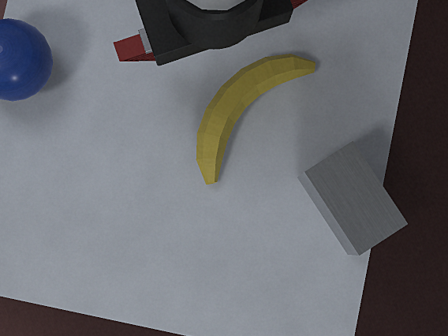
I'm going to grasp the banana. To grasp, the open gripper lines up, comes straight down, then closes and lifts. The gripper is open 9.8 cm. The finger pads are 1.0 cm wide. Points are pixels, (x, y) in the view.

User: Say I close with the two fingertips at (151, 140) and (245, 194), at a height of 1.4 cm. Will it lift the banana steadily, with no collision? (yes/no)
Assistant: no
